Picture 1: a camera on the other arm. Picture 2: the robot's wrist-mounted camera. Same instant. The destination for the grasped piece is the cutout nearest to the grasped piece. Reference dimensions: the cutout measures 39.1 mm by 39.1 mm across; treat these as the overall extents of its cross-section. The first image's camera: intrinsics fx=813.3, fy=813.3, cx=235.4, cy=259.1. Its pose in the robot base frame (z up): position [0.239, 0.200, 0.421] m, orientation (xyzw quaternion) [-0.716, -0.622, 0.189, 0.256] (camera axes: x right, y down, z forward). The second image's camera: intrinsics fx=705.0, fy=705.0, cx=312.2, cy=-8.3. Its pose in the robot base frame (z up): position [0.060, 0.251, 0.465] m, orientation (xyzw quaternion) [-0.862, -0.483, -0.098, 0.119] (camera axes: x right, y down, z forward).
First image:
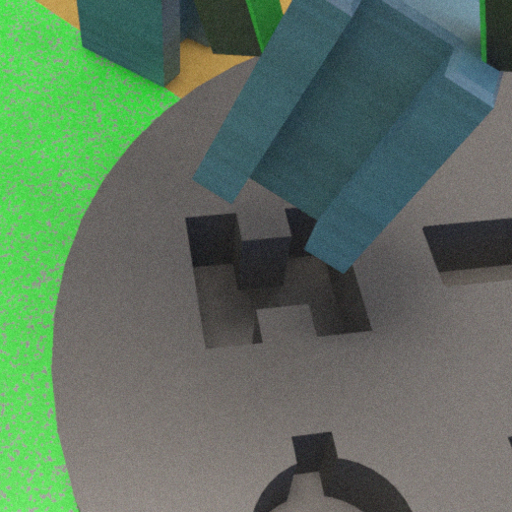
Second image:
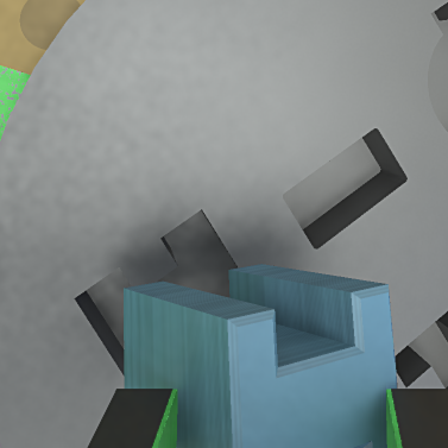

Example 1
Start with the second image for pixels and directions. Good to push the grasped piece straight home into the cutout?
Not yet. Tilt the grasped piece's back end 20.1° left, pivoting on its leading end. Twist it 31.5° counterclockwise, as seen from its back end. Then slide it straight in.
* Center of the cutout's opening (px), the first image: (274, 271)
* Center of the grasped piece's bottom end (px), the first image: (293, 178)
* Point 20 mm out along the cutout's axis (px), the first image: (282, 218)
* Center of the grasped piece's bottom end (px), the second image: (197, 356)
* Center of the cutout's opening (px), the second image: (177, 312)
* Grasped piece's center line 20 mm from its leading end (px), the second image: (240, 374)
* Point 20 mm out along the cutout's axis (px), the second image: (186, 338)
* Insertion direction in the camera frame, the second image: [-0.28, 0.11, 0.95]
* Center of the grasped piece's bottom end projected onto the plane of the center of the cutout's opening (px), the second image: (181, 310)
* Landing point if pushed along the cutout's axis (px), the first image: (278, 271)
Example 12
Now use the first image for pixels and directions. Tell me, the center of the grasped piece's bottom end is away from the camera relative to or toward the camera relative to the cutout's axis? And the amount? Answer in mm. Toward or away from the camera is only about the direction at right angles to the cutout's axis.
0 mm
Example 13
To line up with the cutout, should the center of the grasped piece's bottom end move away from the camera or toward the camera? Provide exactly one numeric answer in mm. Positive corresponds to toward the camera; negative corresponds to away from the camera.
0
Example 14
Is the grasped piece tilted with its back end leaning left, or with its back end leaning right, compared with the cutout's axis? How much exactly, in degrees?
20.0° right
